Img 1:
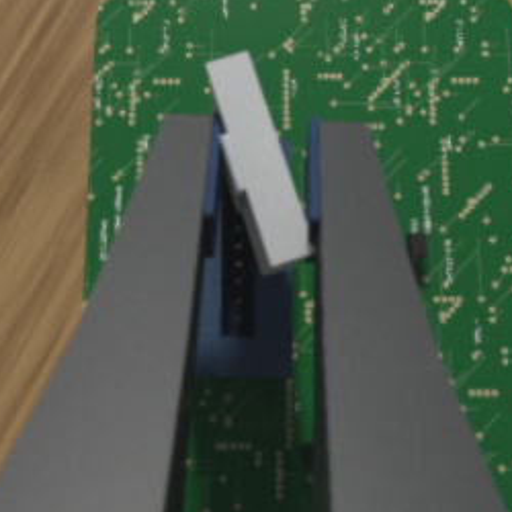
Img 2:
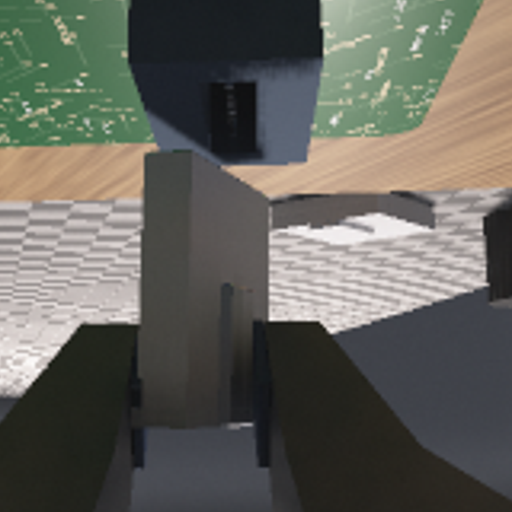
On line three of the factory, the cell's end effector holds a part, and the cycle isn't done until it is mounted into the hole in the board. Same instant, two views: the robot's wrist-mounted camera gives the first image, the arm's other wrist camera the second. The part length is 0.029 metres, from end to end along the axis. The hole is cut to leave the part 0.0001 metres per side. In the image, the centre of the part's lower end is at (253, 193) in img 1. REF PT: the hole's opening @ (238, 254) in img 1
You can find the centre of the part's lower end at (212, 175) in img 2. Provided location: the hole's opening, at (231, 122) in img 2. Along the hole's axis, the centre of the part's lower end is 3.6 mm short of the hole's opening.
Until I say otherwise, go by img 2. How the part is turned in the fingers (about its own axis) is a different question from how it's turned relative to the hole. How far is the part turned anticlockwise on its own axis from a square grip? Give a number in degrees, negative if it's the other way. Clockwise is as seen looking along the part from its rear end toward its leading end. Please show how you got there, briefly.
Across its leading end, its midline runs from (190, 176) to (234, 174)
Square in the fingers, that would run from (189, 175) to (236, 176)
So it's rolled about 21° anticlockwise
=> 21
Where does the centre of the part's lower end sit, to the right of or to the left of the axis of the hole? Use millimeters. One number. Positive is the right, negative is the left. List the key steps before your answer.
Leading end at (212, 175), hole at (231, 122)
Gap along the axis ≈ 3.6 mm
Pushed straight in, it lands at (212, 146)
Its miss has a component of 19.9 px to the left
Scale that way ≈ 8.8 px/mm
Offset = 19.9 / 8.8 = 2.3 mm
=> -2.3
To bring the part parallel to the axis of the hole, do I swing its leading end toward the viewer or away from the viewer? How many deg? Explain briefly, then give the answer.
If it were straight, the part would be seen about 76° from end-on
It's seen about 78° from end-on
Its rear end leans 78 - 76 = 2° away from the viewer, so its leading end points toward the viewer
=> away, 2°
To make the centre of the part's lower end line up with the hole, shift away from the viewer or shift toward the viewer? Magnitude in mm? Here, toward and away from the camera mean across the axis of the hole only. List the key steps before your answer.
Leading end at (212, 175), hole at (231, 122)
Gap along the axis ≈ 3.6 mm
Pushed straight in, it lands at (212, 146)
Its miss has a component of 23.8 px away from the viewer
Scale that way ≈ 2.4 px/mm
Offset = 23.8 / 2.4 = 9.9 mm
=> toward, 9.9 mm
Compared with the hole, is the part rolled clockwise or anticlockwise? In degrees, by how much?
anticlockwise, 18°
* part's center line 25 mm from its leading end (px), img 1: (258, 161)
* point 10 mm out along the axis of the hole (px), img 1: (236, 249)
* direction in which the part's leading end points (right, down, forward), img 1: [-0.03, 0.24, 0.97]
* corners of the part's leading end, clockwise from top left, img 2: (144, 151), (192, 148), (269, 195), (229, 197)
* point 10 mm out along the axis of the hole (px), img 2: (233, 211)
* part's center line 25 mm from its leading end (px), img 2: (207, 389)
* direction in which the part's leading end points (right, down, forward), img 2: [0.02, -0.98, 0.22]
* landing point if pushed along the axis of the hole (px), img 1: (253, 196)
